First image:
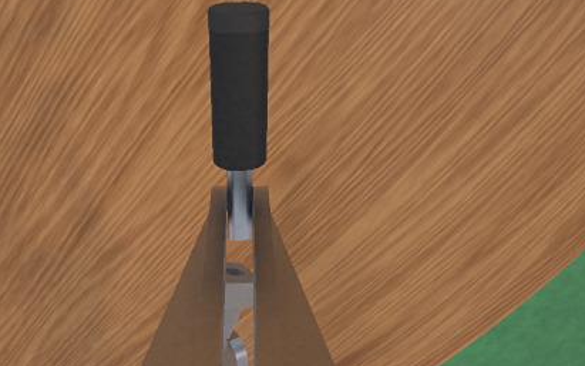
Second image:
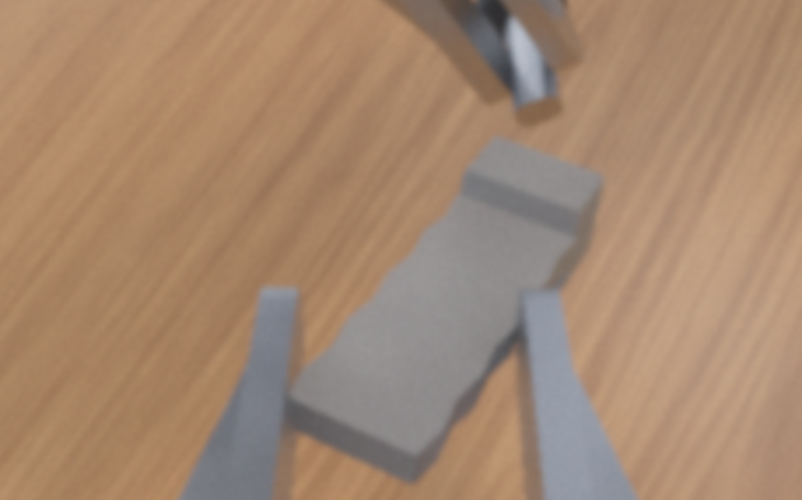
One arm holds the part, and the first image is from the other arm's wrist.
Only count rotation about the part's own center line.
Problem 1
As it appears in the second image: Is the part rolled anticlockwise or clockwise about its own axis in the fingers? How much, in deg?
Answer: clockwise, 6.2 deg
